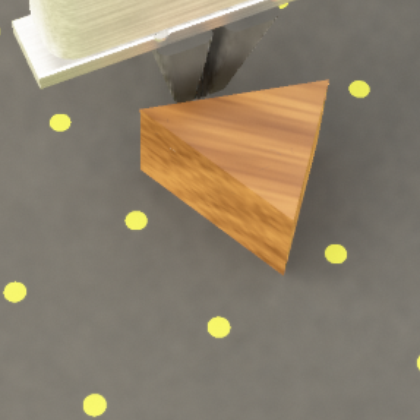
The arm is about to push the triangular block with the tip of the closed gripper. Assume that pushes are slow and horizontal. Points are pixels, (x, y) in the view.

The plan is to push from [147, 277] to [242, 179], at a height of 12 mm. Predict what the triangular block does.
It slides along with almost no turn.
